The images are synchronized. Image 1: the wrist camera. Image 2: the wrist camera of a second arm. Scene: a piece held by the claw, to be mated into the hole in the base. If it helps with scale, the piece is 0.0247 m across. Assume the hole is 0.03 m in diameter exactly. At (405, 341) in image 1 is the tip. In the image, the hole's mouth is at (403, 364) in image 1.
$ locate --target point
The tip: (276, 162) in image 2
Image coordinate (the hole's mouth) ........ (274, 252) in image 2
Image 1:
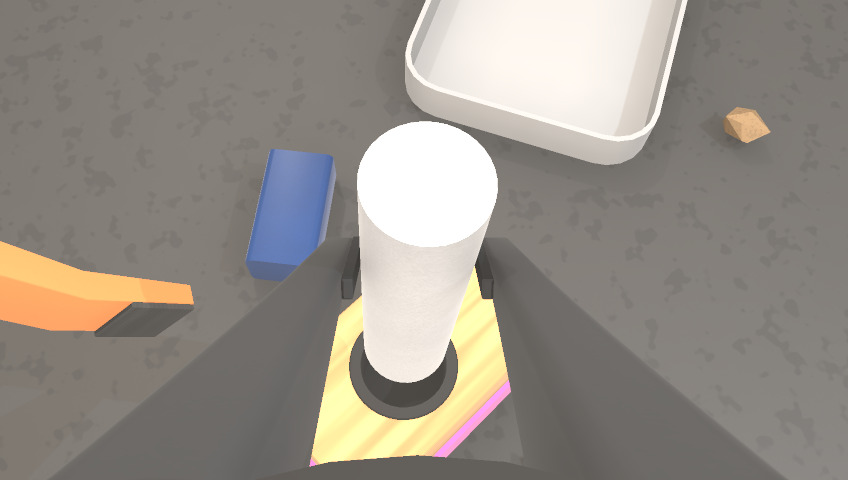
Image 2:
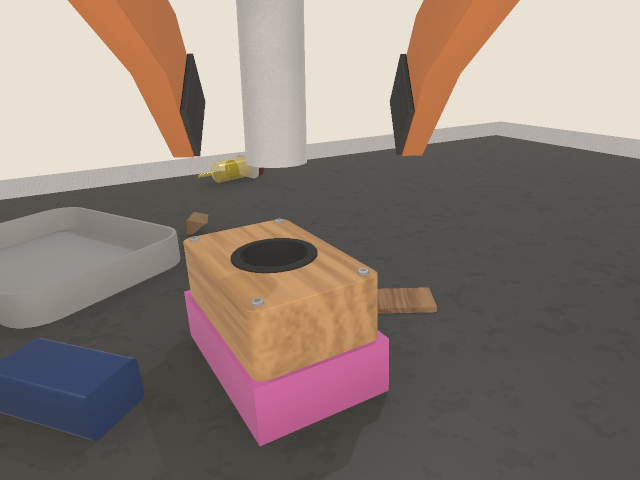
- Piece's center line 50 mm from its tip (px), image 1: (413, 284)
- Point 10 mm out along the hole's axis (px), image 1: (403, 356)
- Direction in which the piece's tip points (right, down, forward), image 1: [-0.05, 0.40, 0.92]
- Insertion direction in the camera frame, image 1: [-0.02, 0.42, 0.91]
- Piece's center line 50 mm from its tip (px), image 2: (271, 28)
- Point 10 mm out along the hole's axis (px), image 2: (272, 231)
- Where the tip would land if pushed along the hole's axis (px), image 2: (283, 253)
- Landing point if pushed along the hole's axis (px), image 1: (404, 375)
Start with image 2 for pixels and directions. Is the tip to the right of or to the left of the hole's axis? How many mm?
Right, 4.0 mm
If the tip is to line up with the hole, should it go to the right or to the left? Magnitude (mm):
Left, 4.0 mm
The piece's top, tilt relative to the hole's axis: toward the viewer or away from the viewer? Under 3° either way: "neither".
neither
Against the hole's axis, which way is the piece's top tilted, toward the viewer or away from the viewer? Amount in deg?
Away, 1.2°
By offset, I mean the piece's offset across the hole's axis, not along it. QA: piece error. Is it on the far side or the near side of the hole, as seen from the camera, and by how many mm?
Near side, 1.1 mm
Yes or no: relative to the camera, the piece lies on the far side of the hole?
No
